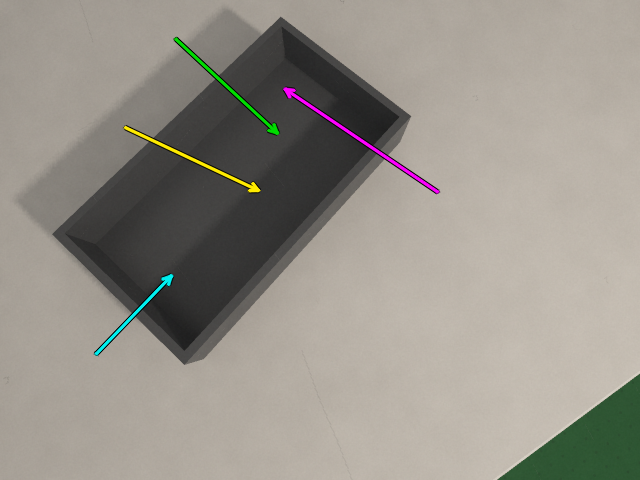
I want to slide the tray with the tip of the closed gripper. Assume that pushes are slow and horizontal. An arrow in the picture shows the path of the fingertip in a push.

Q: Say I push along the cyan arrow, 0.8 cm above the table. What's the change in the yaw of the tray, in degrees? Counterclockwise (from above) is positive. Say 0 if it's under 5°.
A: 0
